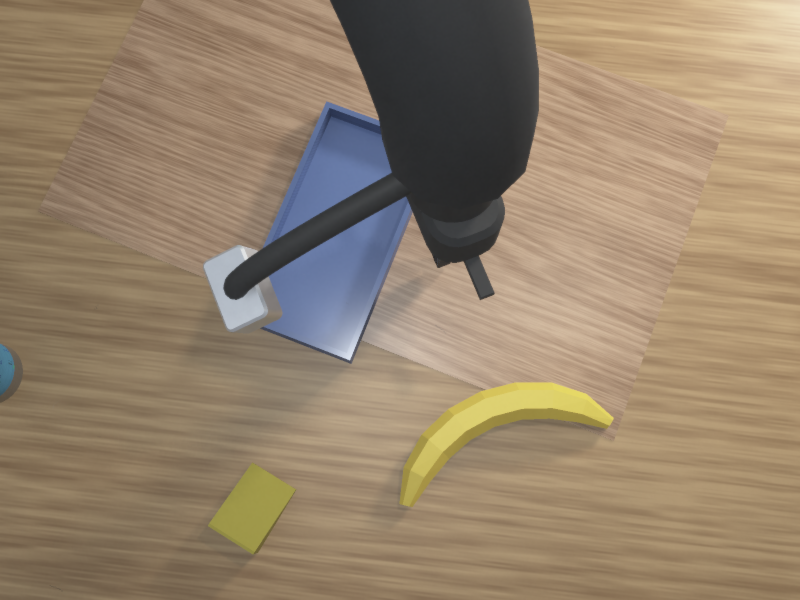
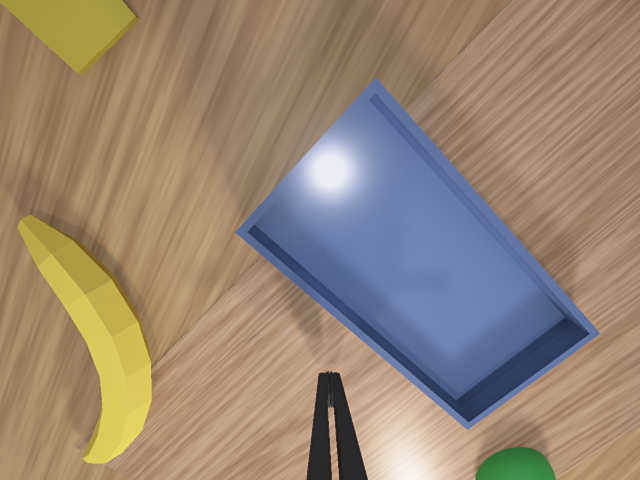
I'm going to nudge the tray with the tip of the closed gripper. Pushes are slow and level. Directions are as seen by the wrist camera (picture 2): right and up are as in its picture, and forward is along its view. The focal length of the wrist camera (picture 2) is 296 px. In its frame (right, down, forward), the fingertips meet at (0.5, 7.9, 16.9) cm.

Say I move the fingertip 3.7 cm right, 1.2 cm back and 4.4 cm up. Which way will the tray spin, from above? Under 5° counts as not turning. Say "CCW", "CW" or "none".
none

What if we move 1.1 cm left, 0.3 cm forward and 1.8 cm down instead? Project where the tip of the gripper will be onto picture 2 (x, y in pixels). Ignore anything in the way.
(309, 406)
